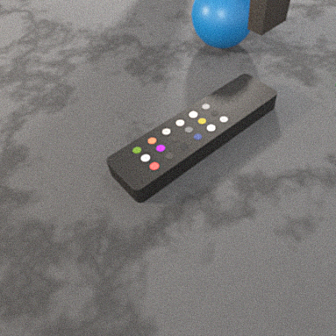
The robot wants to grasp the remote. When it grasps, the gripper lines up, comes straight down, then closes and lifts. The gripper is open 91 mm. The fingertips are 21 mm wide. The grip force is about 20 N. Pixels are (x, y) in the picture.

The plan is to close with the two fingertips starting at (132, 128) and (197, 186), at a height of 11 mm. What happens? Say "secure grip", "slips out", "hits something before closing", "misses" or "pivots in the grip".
secure grip
